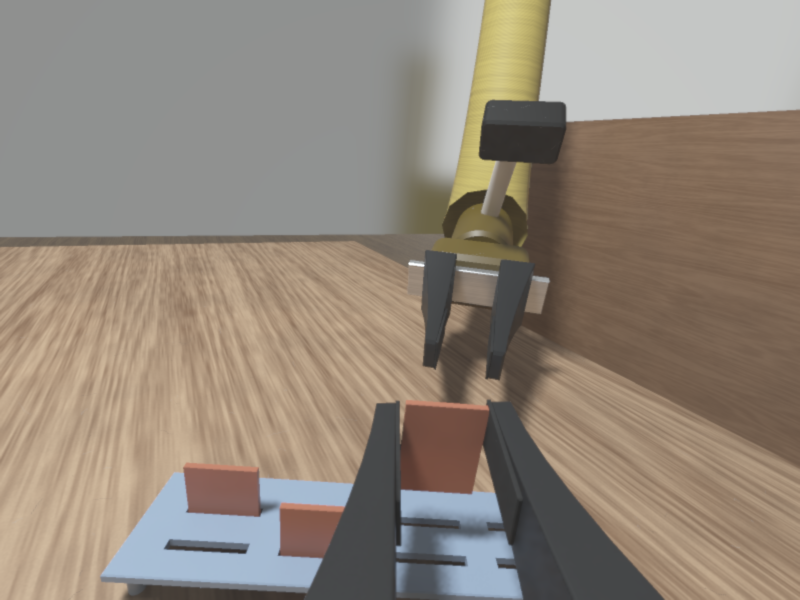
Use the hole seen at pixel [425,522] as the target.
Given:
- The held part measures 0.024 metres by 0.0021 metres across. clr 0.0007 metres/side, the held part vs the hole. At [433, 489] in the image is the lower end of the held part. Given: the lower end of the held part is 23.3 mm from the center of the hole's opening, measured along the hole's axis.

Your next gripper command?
Move the held part 1.2 mm to the left and 7.8 mm away from the viewer. Then push it straight in.

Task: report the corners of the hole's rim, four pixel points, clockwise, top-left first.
[389, 516], [459, 520], [461, 529], [389, 524]

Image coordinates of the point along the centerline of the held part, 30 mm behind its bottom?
[446, 410]

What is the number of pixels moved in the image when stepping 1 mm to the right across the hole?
2.9

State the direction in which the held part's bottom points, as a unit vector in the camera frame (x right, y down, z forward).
[-0.09, 0.94, 0.34]

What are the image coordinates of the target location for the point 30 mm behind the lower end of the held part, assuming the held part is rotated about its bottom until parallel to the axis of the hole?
[446, 409]
